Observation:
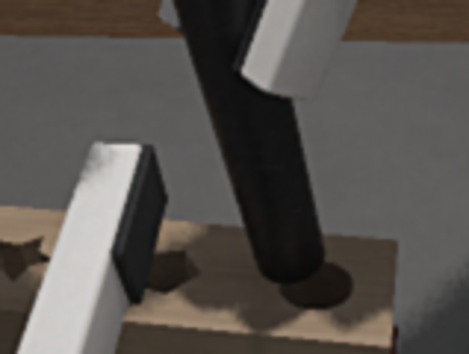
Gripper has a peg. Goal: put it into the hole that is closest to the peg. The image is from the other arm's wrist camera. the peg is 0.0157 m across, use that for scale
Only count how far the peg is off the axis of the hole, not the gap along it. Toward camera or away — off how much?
5 mm away from the camera.
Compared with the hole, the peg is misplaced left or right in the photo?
Left
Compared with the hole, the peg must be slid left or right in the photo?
Right
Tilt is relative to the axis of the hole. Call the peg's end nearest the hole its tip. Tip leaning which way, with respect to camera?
Away from the camera.
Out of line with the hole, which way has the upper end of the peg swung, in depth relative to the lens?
Toward the lens
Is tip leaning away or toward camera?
away
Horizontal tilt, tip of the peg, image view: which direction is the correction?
Left
